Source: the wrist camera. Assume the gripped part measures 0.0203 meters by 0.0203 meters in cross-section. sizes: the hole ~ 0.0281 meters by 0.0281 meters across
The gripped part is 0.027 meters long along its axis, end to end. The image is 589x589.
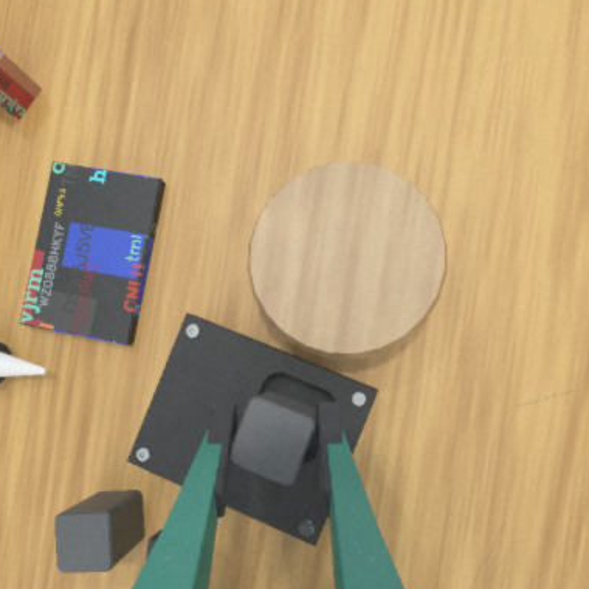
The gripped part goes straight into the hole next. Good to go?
Yes. It's lined up and straight, so guide it straight in.
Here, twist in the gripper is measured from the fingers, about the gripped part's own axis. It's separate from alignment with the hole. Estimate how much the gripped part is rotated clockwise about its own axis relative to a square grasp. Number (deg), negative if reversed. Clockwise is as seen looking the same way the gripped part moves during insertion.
20.7
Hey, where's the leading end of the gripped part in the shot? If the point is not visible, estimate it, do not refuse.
(282, 427)
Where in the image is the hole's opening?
(290, 417)
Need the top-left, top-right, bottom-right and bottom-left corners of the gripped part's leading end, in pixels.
(266, 391), (318, 411), (298, 463), (246, 443)
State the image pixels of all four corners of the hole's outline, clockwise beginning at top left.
(269, 366), (341, 396), (312, 469), (240, 438)
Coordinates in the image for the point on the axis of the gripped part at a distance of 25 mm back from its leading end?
(271, 440)
